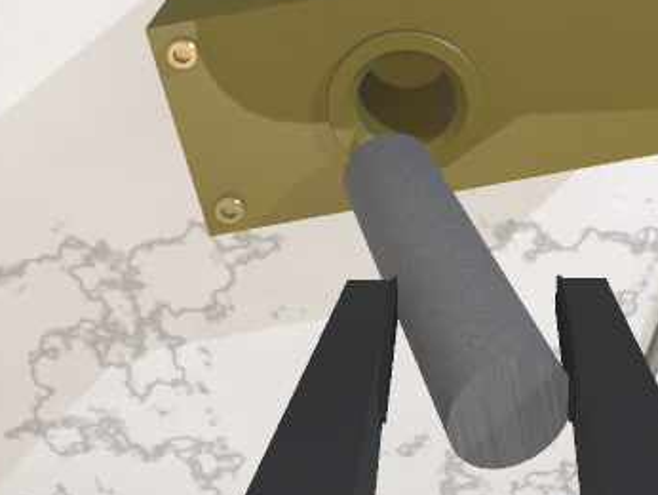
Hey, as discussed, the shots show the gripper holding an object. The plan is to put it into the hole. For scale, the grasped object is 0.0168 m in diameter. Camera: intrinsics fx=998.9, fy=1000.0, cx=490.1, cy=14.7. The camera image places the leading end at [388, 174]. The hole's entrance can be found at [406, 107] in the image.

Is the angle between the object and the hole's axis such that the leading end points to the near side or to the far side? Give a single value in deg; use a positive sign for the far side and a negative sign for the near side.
2

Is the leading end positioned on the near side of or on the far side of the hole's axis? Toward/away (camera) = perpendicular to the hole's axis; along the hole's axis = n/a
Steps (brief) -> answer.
Leading end at [388, 174], hole at [406, 107]
Gap along the axis ≈ 4.0 mm
Pushed straight in, it lands at [389, 164]
Its miss has a component of 57.7 px to the far side
Scale that way ≈ 4.84 px/mm
Offset = 57.7 / 4.84 = 11.9 mm
So: far side

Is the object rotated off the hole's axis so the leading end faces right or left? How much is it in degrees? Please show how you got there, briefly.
Leading end at [388, 174]
50 mm back along its center line: [472, 338]
If it were straight, that would be at [378, 356]
The difference has a component of 93.7 px right
At about 7.27 px/mm, that's 93.7 / 7.27 = 12.9 mm
Its rear end leans asin(12.9 / 50) = 15° that way, so its leading end points left
So: 15° left

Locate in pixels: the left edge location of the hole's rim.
[355, 105]

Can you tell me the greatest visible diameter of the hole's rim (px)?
102

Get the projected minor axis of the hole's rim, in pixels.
91

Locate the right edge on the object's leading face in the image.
[432, 170]

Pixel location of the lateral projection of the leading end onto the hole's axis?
[406, 116]
